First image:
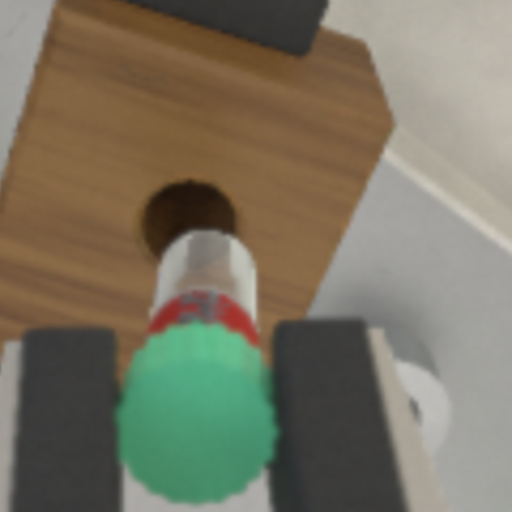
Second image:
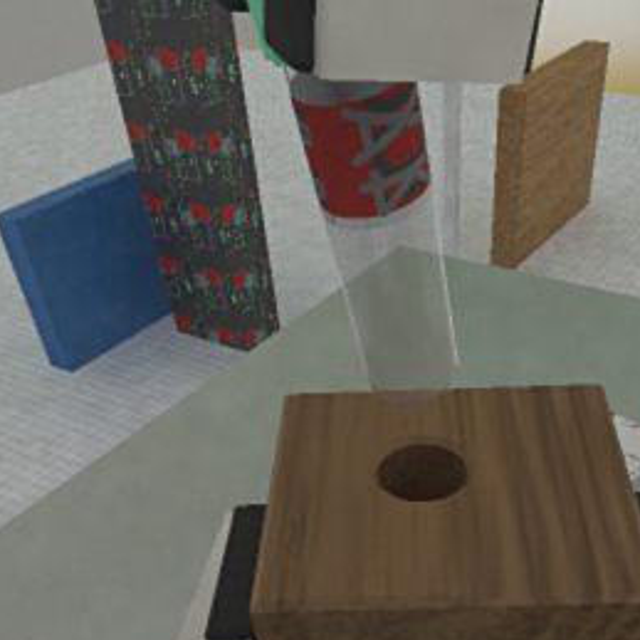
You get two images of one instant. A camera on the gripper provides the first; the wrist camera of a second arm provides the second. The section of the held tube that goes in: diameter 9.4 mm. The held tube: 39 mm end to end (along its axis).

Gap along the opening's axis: 10.7 mm
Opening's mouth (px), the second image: [421, 466]
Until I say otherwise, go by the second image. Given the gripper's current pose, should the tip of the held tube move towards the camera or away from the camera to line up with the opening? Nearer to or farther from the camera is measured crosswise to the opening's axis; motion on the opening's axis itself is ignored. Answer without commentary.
Towards
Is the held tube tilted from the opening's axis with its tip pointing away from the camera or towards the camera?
Away
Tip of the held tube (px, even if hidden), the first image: [207, 274]
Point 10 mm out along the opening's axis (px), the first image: [190, 271]
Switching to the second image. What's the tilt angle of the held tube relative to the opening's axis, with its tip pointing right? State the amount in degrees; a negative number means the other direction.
8
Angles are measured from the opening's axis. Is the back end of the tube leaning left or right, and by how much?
Left, 8°
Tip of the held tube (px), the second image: [413, 375]
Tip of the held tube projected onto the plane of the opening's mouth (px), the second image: [416, 457]
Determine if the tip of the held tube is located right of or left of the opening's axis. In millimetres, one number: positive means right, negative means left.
-0.6
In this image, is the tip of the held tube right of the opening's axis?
No
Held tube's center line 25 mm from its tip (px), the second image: [359, 118]
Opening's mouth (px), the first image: [189, 228]
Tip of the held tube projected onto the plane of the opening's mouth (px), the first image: [205, 227]
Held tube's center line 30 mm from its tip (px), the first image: [198, 389]
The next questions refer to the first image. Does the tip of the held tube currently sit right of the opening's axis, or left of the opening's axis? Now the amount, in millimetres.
Right, 1.7 mm
